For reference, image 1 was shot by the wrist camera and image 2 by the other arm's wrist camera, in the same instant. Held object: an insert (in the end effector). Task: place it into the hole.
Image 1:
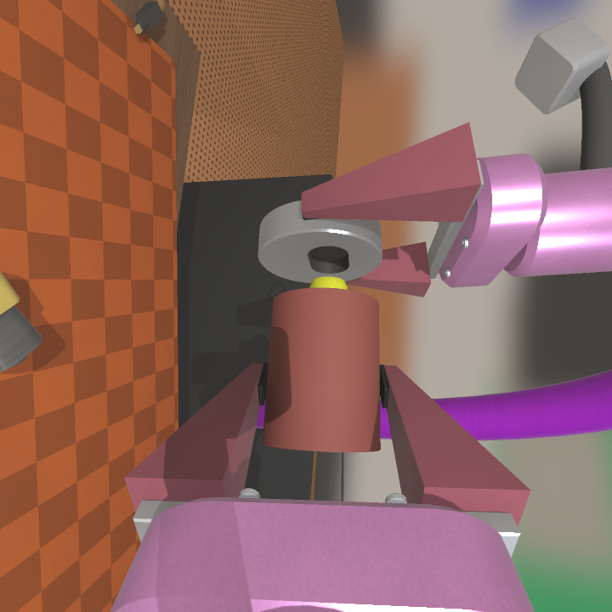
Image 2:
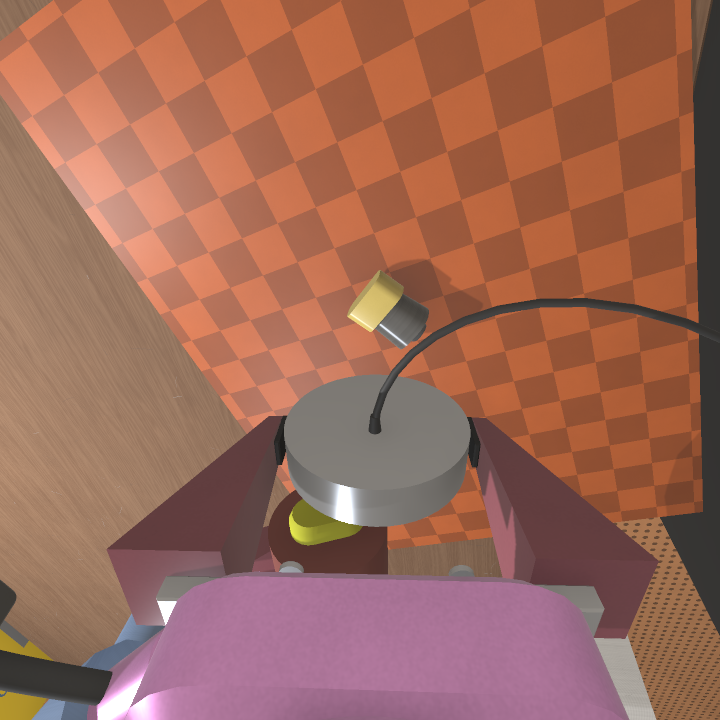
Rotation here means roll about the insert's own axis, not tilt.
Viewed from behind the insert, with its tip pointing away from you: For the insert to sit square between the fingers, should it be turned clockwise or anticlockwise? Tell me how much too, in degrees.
11 degrees anticlockwise

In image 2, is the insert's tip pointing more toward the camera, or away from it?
Toward

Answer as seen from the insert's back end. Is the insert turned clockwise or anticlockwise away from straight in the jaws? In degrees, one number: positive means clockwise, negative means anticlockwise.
+11
